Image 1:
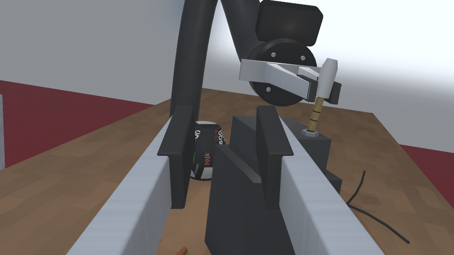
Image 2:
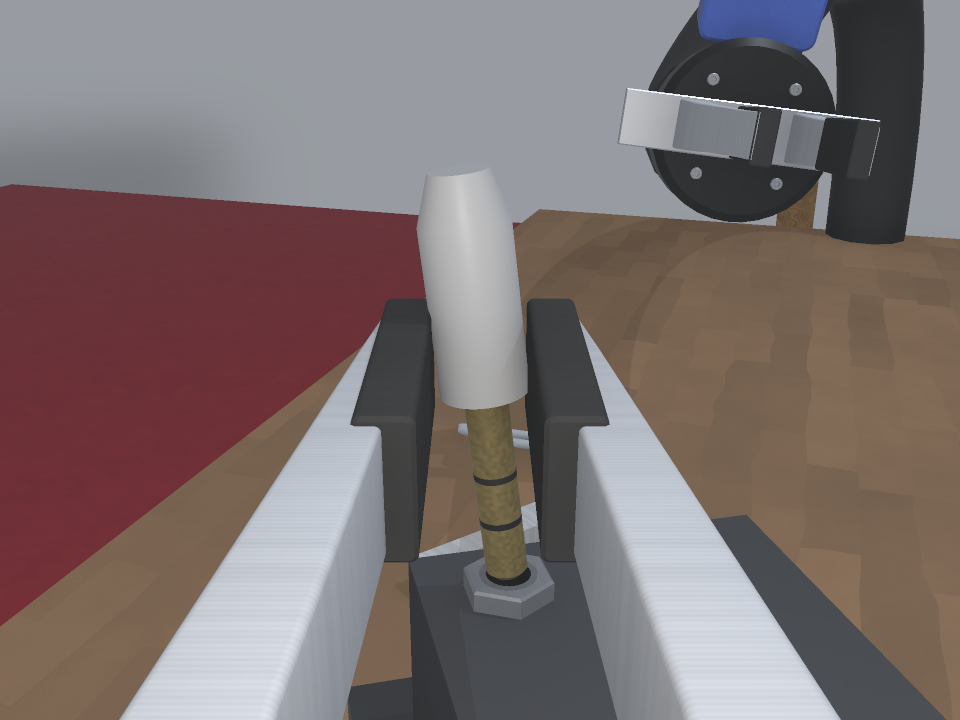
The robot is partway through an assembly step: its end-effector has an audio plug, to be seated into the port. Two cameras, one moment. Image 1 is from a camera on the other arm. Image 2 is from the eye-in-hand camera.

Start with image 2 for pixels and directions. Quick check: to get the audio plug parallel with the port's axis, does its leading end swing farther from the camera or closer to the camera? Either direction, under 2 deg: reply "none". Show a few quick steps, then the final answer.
If it were straight, the audio plug would be seen about 56° from end-on
It's seen about 57° from end-on
Its top leans 57 - 56 = 1° farther from the camera, so its leading end points closer to the camera
Answer: none
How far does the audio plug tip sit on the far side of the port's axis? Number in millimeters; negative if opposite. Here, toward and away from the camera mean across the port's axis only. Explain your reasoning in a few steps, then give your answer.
Image 2: leading end at (507, 571), port at (508, 573)
Image 1: leading end at (310, 130), port at (310, 131)
Let g be the gap along the axis, d the offset away from image 2's camera, and s the offset to the right in image 2
s ≈ -0.2 mm
In image 2 it looks 0.2 mm out along the axis: 0.83 g + 0.55 d = 0.2
In image 1 it looks 0.4 mm out along the axis: 0.97 g - 0.21 d - 0.07 s = 0.4
Solving: g = 0.4 mm, d = -0.2 mm
Answer: -0.2
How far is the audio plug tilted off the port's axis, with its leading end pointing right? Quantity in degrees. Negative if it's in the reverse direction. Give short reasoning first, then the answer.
Leading end at (507, 571)
50 mm back along its center line: (468, 254)
If it were straight, that would be at (511, 252)
The difference has a component of 43.1 px left
At about 7.45 px/mm, that's 43.1 / 7.45 = 5.8 mm
Its top leans asin(5.8 / 50) = 7° that way, so its leading end points right
Answer: 7
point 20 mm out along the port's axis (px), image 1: (314, 107)
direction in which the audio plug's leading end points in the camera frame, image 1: [-0.23, 0.94, 0.25]
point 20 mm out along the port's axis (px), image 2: (509, 456)
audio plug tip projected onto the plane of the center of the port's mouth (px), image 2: (507, 574)
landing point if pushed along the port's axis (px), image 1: (310, 130)
